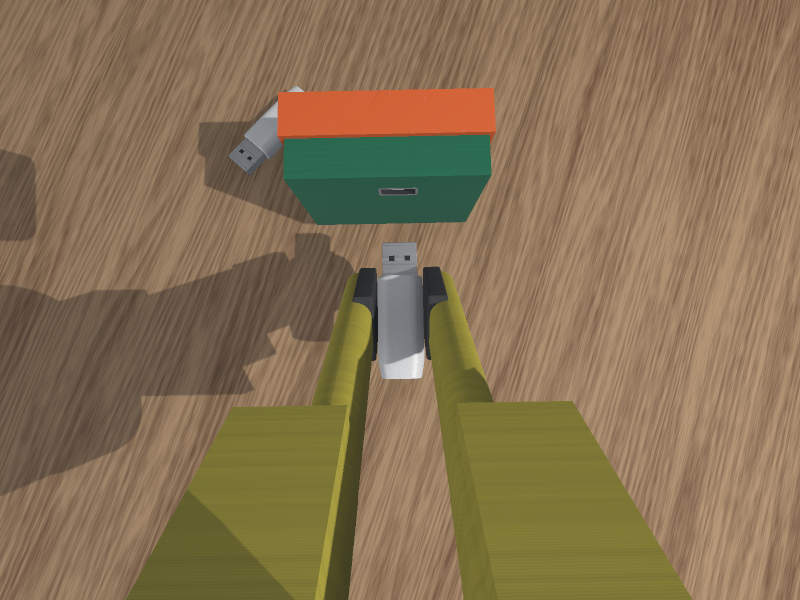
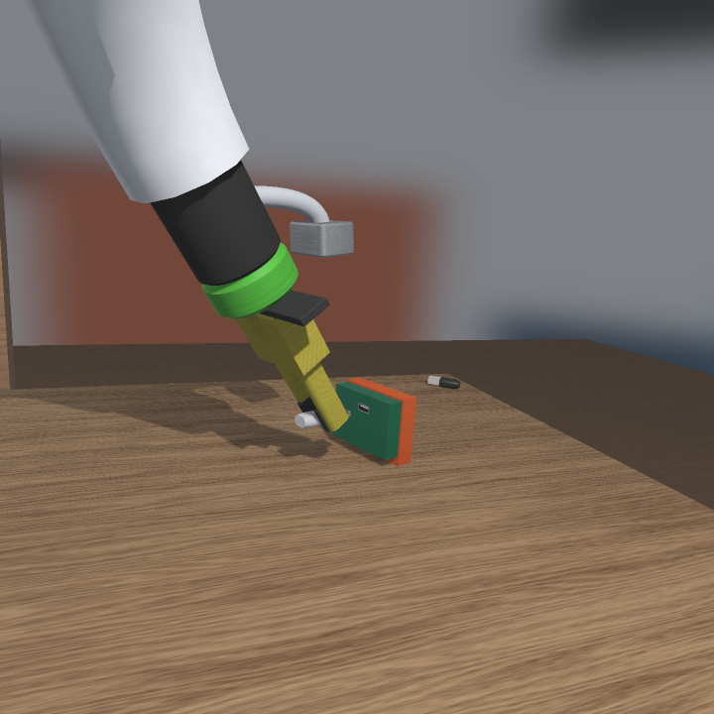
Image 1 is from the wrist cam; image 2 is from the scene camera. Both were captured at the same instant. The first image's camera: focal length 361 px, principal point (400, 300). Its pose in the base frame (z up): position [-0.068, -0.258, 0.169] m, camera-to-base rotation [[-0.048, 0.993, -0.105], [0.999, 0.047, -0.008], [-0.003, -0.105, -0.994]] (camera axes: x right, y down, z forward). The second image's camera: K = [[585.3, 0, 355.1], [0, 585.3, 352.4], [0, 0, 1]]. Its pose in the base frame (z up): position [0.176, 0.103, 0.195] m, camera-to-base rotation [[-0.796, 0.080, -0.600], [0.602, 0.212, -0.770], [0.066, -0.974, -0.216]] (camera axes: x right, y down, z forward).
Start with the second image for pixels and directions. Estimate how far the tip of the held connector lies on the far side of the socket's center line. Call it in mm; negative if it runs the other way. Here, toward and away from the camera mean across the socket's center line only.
0.0
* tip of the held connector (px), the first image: (399, 243)
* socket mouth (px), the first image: (398, 191)
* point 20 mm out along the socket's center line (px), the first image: (399, 246)
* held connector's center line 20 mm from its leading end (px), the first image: (400, 300)
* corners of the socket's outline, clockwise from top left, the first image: (380, 189), (415, 188), (415, 194), (381, 194)
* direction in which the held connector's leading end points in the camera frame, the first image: [-0.02, -0.99, 0.11]
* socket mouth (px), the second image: (363, 408)
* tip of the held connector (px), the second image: (346, 411)
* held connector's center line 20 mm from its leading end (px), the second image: (326, 415)
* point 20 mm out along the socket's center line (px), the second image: (345, 412)
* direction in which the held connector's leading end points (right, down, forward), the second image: [0.75, -0.09, 0.65]
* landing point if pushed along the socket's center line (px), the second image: (363, 408)
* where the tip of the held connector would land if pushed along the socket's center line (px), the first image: (398, 191)
